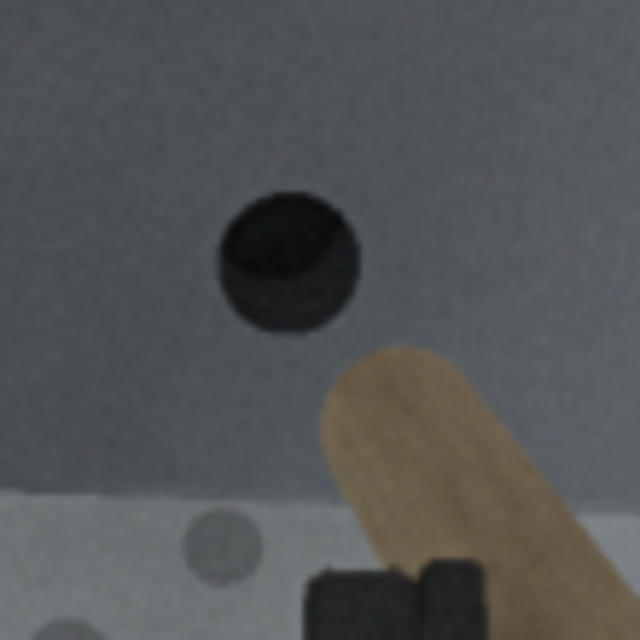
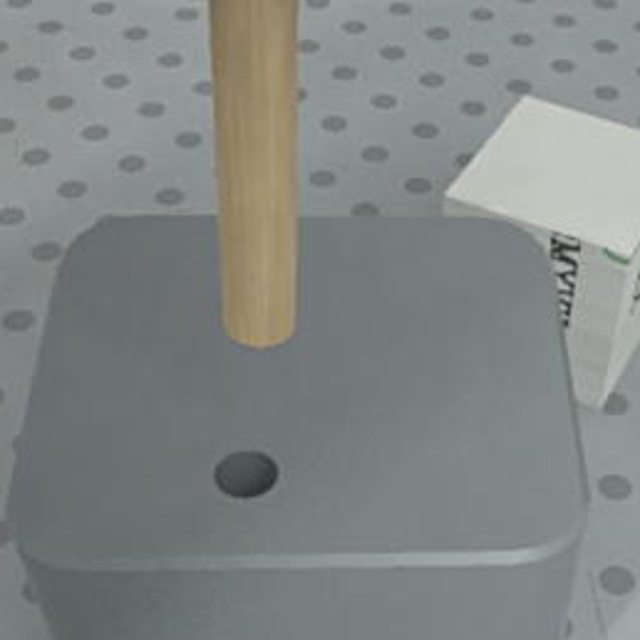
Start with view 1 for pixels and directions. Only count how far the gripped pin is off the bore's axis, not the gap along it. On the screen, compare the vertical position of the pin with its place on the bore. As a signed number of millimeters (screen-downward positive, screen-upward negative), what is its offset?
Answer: +3 mm
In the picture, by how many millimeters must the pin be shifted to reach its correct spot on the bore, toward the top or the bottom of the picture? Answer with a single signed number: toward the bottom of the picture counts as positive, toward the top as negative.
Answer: -3 mm
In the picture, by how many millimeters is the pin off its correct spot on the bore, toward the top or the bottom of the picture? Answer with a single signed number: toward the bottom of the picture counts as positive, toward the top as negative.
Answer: +3 mm
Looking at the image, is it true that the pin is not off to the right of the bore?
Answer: No
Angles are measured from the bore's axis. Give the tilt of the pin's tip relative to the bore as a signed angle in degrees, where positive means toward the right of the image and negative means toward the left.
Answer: -4°
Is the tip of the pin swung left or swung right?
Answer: It's swung left.
